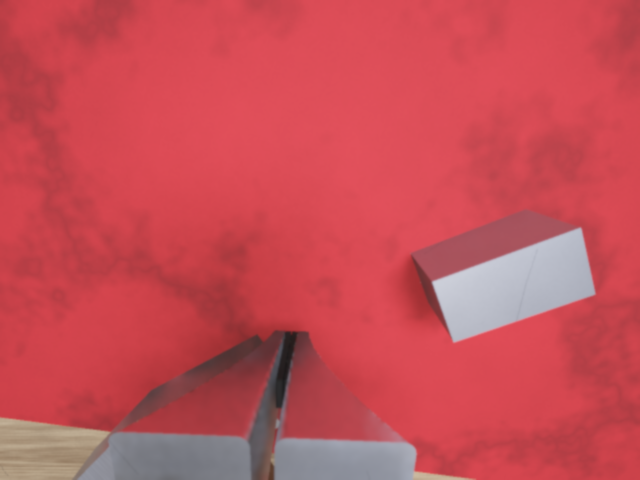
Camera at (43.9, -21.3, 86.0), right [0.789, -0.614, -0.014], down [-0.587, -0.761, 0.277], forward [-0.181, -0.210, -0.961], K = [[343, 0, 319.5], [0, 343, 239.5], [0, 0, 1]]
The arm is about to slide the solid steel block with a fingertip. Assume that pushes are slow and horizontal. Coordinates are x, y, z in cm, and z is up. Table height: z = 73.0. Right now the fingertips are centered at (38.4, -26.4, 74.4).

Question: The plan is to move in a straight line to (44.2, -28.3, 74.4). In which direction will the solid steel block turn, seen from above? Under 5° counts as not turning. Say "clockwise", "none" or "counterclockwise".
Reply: none

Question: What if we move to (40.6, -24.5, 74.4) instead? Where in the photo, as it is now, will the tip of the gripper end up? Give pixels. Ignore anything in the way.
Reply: (304, 272)
